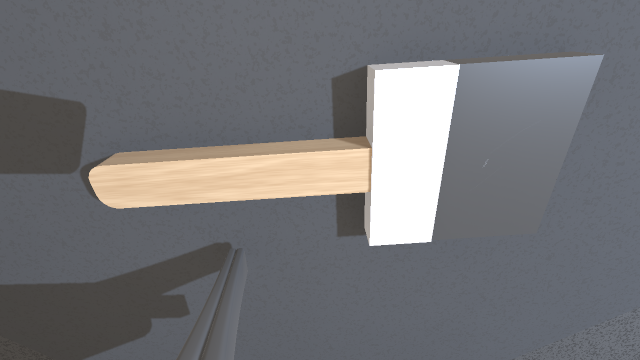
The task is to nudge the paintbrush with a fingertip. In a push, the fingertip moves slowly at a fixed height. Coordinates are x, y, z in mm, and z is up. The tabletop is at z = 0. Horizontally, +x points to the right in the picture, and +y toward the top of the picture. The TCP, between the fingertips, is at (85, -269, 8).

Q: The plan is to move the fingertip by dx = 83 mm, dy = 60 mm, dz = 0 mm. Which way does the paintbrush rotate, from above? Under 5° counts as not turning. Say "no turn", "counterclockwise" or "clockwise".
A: no turn
